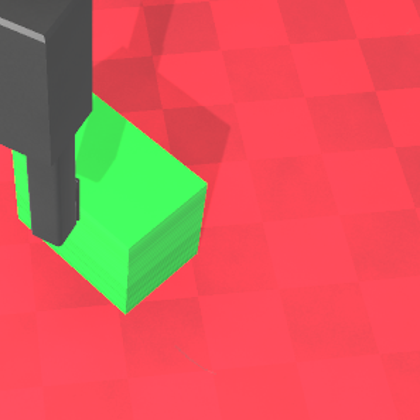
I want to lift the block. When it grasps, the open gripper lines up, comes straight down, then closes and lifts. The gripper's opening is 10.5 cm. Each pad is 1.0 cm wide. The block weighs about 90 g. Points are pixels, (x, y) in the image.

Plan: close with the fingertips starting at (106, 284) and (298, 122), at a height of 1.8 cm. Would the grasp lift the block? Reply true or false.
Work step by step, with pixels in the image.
Way in: clear.
The fingers overlap it by 2.7 cm from their tips.
They only catch its edge, so the first finger pushes it aside.
Answer: false
